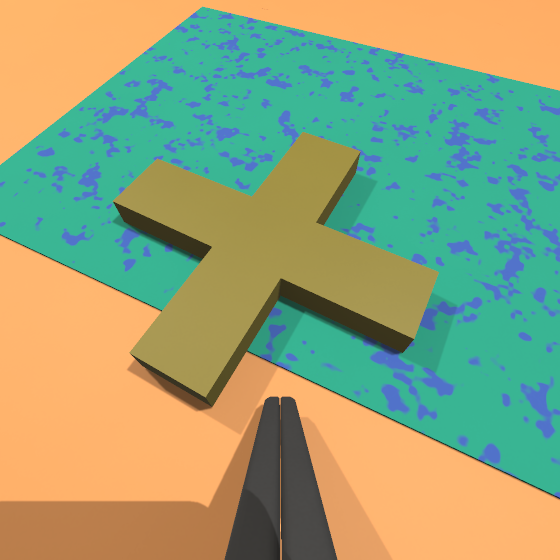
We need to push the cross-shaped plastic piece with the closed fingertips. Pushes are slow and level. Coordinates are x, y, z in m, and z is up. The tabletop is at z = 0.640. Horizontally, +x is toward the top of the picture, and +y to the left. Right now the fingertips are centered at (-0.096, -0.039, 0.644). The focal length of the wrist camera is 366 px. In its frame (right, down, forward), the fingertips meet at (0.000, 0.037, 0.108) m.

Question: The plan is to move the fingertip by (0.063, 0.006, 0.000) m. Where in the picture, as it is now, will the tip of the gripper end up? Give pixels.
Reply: (265, 234)

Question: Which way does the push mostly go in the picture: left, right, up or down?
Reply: up

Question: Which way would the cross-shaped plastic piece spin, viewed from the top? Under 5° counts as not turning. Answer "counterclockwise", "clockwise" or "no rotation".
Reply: no rotation
